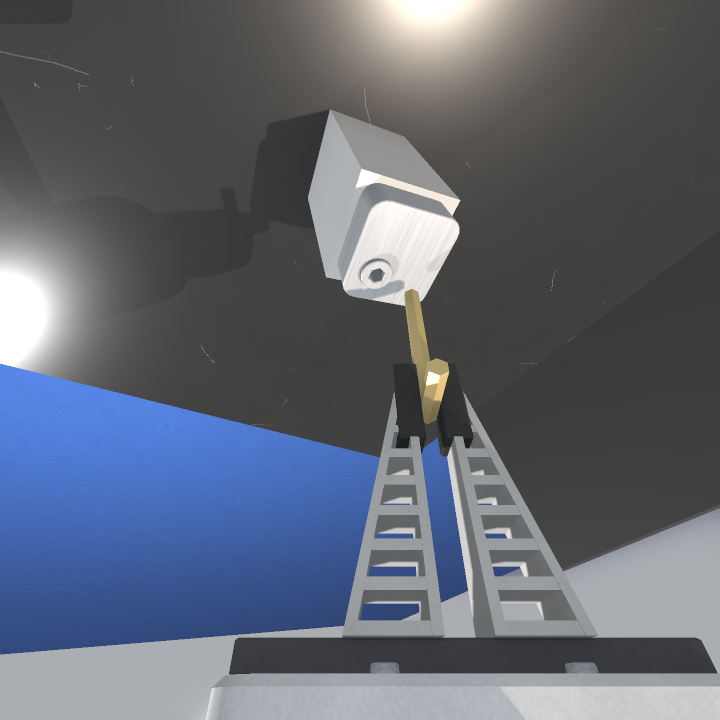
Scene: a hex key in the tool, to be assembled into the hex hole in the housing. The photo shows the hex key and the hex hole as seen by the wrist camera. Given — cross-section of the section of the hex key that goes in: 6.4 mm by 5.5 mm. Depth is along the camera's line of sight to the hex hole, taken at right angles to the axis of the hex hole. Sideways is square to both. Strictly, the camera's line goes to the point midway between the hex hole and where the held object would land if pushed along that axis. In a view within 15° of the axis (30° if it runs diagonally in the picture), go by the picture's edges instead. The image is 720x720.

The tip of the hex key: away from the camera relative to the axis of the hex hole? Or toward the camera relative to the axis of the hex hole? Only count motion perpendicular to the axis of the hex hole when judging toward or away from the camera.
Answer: away
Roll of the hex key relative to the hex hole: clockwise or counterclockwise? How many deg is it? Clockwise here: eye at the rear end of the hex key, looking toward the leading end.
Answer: counterclockwise, 20°
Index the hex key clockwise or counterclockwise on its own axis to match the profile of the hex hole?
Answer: clockwise
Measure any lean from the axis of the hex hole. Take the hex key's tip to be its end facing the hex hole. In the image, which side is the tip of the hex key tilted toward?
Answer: Right
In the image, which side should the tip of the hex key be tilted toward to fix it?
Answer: Left
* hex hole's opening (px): (377, 275)
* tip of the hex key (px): (411, 294)
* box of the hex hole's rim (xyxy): [369, 269, 384, 282]
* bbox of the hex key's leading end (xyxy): [404, 288, 418, 300]
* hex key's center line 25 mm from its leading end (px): (417, 336)
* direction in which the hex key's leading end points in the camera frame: [0.00, -0.74, 0.67]
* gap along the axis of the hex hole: 5 mm
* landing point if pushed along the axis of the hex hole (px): (407, 286)
